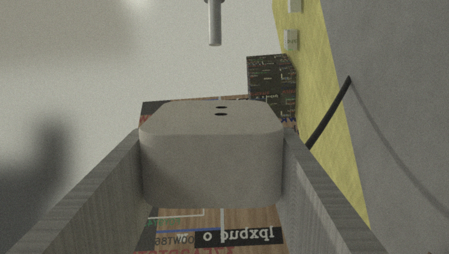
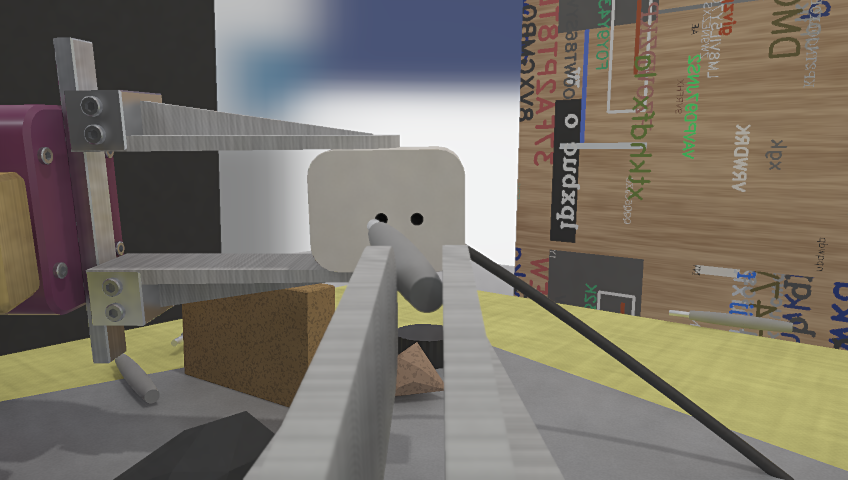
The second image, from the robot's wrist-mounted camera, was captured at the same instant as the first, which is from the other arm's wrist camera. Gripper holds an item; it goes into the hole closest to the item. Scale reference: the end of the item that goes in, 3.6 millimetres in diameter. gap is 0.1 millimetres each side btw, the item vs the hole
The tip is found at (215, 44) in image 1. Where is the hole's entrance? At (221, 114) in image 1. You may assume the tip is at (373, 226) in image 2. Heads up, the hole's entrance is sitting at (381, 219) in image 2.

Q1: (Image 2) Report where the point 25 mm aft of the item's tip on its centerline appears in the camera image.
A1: (387, 243)
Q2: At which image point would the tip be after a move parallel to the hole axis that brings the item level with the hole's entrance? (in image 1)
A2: (216, 114)
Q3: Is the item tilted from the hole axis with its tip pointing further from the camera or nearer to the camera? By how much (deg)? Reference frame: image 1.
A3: 13° nearer
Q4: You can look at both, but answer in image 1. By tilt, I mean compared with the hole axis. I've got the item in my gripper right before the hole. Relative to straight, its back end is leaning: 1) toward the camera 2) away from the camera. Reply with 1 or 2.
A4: 2
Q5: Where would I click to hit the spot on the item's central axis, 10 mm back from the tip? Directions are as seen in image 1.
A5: (214, 7)
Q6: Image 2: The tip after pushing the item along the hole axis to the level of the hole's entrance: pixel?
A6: (381, 214)
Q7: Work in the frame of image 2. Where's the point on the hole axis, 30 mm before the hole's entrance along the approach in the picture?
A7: (369, 239)
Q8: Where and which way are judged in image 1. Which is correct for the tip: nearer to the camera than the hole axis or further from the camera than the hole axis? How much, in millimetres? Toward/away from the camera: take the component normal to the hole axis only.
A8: 0.1 mm further
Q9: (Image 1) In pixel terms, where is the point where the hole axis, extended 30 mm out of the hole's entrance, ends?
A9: (219, 3)
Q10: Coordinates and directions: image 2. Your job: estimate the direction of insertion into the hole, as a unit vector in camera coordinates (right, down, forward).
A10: [0.03, -0.19, 0.98]
